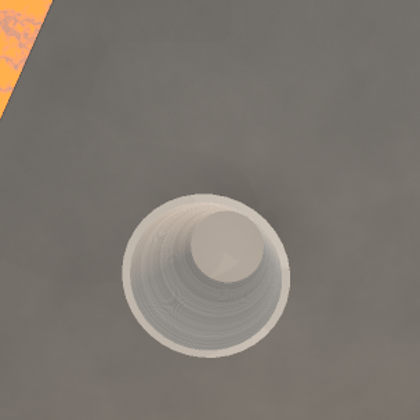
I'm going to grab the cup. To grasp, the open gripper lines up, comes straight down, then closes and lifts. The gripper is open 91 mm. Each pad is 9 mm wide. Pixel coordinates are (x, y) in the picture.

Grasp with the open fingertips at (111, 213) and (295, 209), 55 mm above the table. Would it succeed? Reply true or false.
false
